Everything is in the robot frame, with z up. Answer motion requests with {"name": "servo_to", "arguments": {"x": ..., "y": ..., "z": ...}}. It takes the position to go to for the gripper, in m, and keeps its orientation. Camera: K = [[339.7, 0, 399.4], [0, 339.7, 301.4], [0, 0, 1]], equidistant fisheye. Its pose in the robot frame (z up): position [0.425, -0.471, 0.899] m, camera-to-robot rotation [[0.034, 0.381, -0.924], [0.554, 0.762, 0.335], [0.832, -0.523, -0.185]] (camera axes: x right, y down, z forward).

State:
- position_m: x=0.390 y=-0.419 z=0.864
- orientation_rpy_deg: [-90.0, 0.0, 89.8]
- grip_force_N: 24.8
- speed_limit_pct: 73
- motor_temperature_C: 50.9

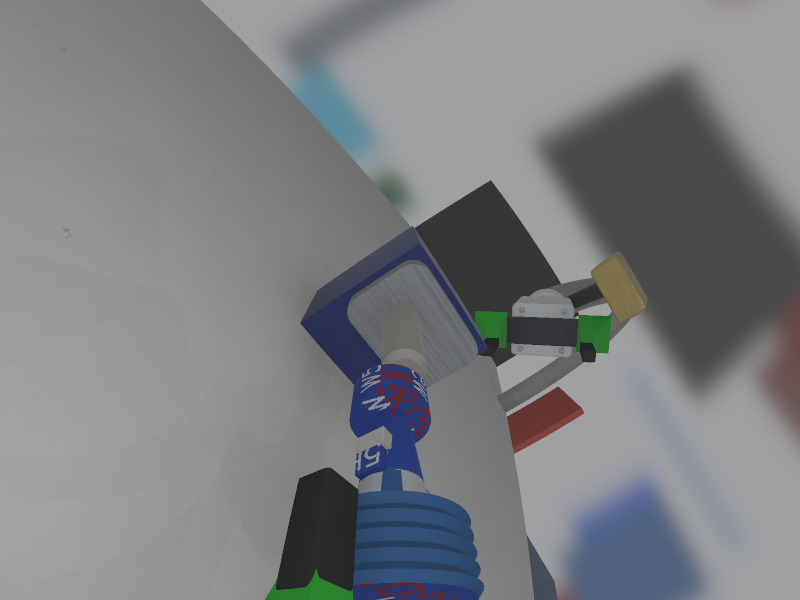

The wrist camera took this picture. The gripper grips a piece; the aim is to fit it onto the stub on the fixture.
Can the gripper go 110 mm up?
{"name": "servo_to", "arguments": {"x": 0.390, "y": -0.419, "z": 0.974}}
